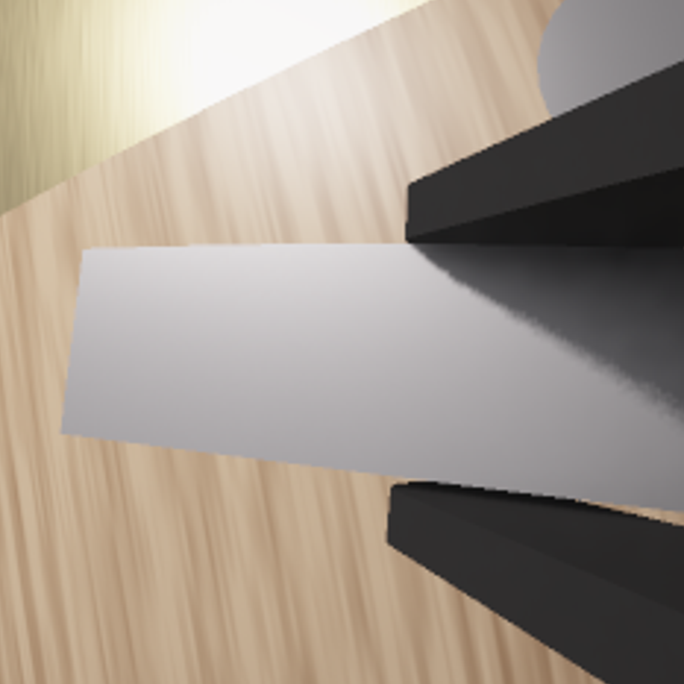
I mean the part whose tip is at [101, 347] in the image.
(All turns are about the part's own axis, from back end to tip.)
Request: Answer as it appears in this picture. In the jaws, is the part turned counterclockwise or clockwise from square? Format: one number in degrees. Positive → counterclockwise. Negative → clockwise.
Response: -6

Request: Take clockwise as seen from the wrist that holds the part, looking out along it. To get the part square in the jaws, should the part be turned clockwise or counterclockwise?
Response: Counterclockwise
